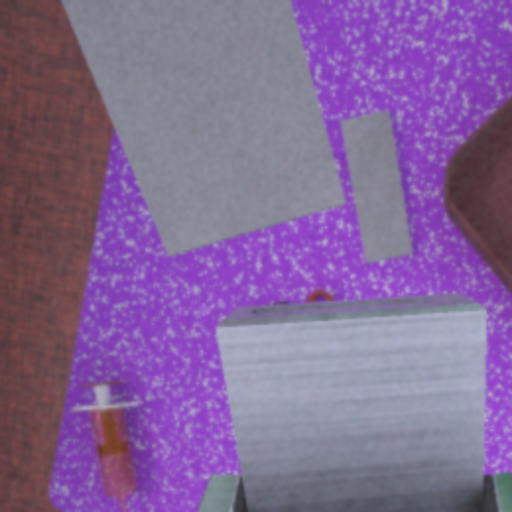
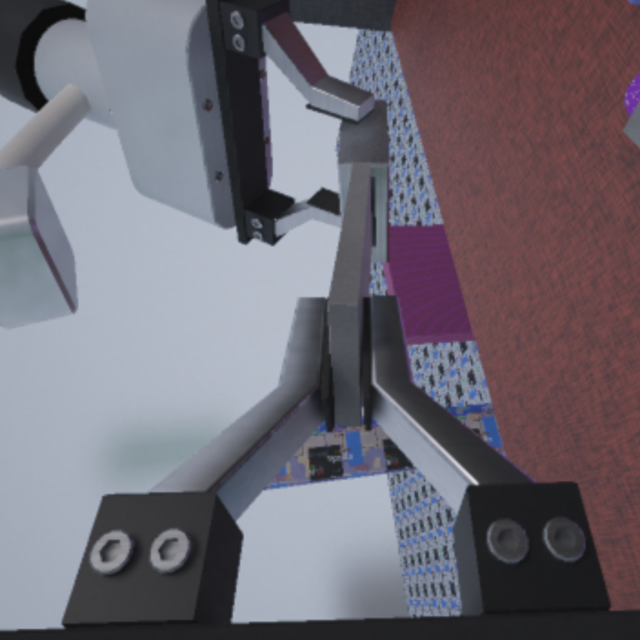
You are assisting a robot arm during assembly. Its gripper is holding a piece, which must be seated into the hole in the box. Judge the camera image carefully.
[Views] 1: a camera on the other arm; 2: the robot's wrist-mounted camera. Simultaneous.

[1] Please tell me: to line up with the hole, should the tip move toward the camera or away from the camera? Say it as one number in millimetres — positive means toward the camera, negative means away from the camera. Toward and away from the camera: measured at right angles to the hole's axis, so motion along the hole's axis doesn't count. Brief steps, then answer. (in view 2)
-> View 2: tip at (362, 206), hole at (367, 213)
View 1: tip at (259, 229), hole at (339, 305)
Let g be the gap along the axis, d the offset away from view 2's camera, and s the offset to the right in view 2
s ≈ -1.6 mm
In view 2 it looks -2.5 mm out along the axis: 0.57 g + 0.82 d + 0.01 s = -2.5
In view 1 it looks 12.9 mm out along the axis: 0.99 g + 0.12 s = 12.9
Solving: g = 13.2 mm, d = -12.2 mm
Answer: -12.2
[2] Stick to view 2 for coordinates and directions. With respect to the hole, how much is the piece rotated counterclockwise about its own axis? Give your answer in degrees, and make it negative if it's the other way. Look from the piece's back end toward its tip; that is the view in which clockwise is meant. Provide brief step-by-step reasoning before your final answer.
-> Across its tip, its midline runs from (354, 206) to (371, 206)
Matched to the hole, that would run from (354, 206) to (371, 206)
So it's rolled about 0°
Answer: 0
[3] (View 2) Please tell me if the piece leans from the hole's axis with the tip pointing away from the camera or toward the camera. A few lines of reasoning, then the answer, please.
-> If it were straight, the piece would be seen about 34° from end-on
It's seen about 22° from end-on
Its back end leans 34 - 22 = 12° toward the camera, so its tip points away from the camera
Answer: away
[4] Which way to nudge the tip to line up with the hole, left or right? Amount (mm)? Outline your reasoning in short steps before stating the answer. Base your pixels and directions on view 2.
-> Tip at (362, 206), hole at (367, 213)
Gap along the axis ≈ 13.1 mm
Pushed straight in, it lands at (363, 185)
Its miss has a component of 4.5 px left
Scale that way ≈ 2.78 px/mm
Offset = 4.5 / 2.78 = 1.6 mm
Answer: right, 1.6 mm
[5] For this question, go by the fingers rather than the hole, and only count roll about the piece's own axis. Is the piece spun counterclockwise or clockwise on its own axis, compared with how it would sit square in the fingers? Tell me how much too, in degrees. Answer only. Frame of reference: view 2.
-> 0 degrees
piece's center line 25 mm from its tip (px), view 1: (198, 51)
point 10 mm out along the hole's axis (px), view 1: (334, 245)
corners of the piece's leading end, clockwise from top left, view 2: (353, 161), (370, 161), (371, 247), (355, 247)
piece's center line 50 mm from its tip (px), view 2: (354, 282)
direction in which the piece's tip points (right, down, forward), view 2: [0.01, -0.50, 0.87]
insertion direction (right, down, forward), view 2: [-0.02, -0.67, 0.74]
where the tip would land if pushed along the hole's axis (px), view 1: (270, 310)
